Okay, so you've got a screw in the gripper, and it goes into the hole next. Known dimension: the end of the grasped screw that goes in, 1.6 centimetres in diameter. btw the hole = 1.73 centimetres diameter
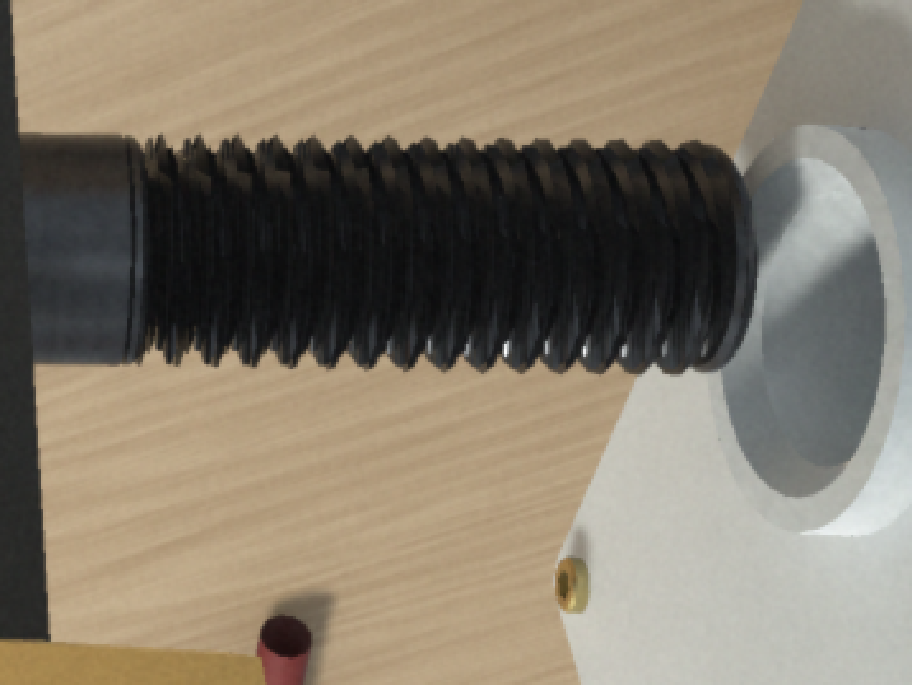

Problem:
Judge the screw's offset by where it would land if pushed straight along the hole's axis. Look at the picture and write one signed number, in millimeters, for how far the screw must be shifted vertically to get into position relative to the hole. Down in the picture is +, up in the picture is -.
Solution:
+4.1 mm
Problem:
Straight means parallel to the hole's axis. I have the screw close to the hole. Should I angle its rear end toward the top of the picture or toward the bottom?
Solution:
Top
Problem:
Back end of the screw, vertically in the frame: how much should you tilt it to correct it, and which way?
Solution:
3°, up
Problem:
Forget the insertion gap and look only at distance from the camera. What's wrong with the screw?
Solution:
Too far from the camera.
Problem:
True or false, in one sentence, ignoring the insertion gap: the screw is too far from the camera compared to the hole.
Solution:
True, it is too far from the camera.
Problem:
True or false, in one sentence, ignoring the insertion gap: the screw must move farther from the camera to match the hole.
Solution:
False, it must not move farther from the camera.
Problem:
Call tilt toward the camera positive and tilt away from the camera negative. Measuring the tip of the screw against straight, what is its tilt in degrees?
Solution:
+3°
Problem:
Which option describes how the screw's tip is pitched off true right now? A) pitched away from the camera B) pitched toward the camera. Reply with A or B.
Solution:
B
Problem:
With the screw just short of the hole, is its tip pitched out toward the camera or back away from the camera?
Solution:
Out toward the camera
